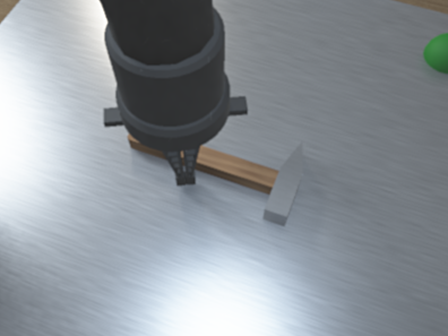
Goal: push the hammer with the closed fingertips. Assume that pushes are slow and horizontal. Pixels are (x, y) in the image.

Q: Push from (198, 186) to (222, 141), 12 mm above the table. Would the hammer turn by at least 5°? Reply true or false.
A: true

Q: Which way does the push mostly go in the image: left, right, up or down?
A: up
